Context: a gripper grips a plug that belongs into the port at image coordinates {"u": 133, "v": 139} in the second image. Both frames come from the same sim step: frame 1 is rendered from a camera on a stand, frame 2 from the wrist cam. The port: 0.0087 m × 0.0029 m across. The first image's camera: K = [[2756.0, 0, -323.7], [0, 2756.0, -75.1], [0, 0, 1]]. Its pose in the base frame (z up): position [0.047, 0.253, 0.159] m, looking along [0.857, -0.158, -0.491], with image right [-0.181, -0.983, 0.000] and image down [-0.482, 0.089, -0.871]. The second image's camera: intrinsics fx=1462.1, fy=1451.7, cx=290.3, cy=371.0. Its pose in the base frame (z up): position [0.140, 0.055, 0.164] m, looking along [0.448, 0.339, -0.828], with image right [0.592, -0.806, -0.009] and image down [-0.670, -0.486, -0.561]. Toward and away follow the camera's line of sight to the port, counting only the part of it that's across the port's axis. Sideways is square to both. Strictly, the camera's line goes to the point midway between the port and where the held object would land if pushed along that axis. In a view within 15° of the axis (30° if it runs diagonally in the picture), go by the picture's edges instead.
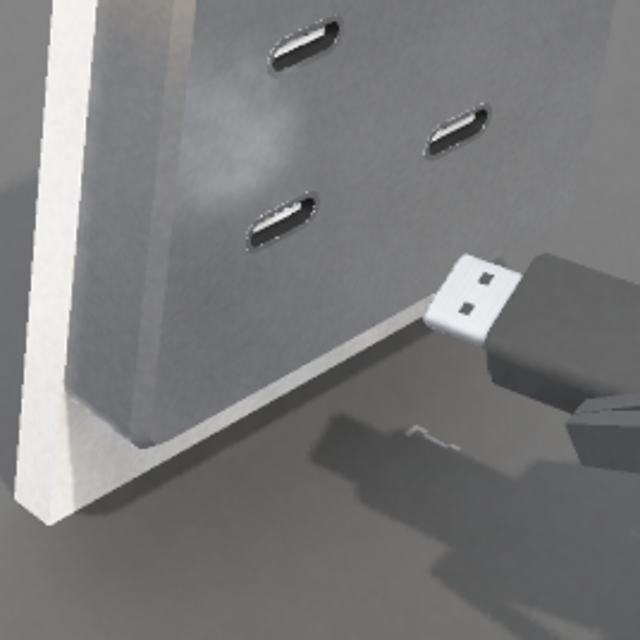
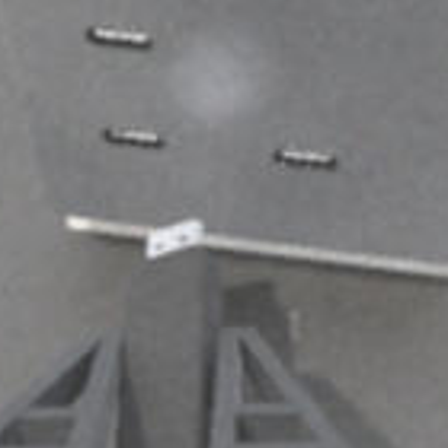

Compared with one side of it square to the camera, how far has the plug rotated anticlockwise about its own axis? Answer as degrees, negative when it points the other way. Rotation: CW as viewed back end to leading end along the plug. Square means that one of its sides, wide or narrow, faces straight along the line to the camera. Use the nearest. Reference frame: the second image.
28
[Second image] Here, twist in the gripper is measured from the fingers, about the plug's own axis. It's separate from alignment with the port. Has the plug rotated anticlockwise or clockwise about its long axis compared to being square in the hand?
anticlockwise
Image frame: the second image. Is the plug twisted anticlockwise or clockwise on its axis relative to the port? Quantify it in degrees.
23° anticlockwise
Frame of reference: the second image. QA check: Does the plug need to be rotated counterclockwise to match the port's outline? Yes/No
No
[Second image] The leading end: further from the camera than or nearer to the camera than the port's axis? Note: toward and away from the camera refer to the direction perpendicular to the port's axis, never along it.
further
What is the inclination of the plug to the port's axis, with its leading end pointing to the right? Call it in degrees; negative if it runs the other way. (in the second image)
-9
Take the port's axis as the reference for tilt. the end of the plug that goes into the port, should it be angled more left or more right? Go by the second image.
right
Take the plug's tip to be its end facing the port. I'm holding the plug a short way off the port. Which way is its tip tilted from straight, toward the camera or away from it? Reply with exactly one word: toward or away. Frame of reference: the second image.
away
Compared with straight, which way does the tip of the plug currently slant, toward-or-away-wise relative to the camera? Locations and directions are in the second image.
Away from the camera
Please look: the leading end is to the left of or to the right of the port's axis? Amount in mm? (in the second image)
9.5 mm right
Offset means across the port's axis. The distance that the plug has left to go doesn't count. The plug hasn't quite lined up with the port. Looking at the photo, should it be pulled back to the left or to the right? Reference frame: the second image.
It should be pulled back to the left.
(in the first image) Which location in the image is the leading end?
(444, 289)
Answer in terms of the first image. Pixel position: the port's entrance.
(282, 222)
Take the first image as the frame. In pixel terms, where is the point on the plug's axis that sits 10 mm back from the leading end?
(546, 327)
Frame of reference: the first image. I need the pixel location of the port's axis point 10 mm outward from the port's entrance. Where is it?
(366, 273)
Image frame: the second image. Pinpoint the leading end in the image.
(176, 231)
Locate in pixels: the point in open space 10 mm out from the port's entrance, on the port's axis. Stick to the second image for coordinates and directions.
(116, 191)
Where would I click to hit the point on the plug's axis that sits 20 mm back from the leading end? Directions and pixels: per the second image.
(171, 340)
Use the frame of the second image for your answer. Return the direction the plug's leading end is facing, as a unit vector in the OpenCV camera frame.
[-0.02, -0.78, 0.63]
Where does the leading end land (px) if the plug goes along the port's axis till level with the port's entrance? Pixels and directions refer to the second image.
(194, 166)
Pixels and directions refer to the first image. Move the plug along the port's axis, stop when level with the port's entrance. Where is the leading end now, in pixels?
(340, 226)
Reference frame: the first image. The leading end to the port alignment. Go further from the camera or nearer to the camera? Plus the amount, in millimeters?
9.3 mm nearer
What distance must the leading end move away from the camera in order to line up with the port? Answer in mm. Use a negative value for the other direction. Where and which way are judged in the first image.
-9.3
